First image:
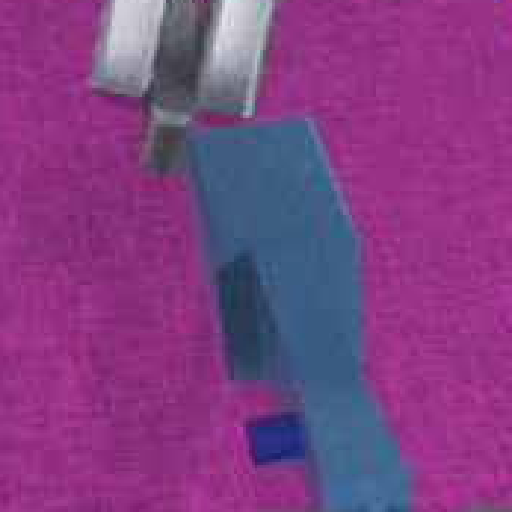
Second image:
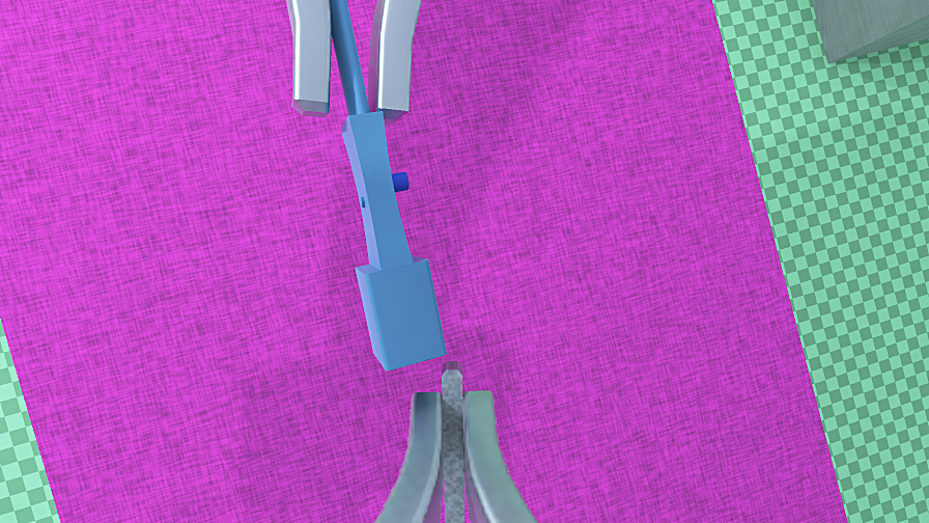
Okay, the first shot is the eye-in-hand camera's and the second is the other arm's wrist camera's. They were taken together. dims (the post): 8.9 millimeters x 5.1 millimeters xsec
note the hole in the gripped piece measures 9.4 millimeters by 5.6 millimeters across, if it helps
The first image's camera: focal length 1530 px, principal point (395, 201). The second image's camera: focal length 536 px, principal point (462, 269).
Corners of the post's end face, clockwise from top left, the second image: (446, 361), (457, 361), (457, 369), (446, 370)
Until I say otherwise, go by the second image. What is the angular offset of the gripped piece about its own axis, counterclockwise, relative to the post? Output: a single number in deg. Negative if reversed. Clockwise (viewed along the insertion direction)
17
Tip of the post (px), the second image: (451, 365)
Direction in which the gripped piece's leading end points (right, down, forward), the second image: [0.18, 0.97, 0.14]
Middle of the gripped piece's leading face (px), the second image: (408, 354)
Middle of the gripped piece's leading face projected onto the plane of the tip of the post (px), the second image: (409, 364)
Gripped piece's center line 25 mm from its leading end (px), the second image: (389, 258)
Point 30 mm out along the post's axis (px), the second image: (449, 247)
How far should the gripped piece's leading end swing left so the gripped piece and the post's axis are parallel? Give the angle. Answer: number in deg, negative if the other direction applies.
10
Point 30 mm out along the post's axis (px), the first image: (158, 294)
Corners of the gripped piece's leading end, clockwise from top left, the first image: (179, 130), (309, 110), (316, 237), (195, 258)
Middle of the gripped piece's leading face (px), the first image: (251, 186)
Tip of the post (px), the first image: (165, 148)
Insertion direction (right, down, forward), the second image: [0.02, 0.99, 0.15]
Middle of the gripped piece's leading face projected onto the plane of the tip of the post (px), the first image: (250, 174)
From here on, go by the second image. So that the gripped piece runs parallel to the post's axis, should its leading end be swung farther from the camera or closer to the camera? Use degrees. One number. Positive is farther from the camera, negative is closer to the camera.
1
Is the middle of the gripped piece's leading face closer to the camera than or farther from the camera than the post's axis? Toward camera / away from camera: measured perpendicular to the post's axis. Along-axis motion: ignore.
Farther
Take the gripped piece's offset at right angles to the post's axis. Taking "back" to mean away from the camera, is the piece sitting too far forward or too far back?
too far back
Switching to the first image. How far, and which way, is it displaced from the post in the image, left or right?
10 mm right
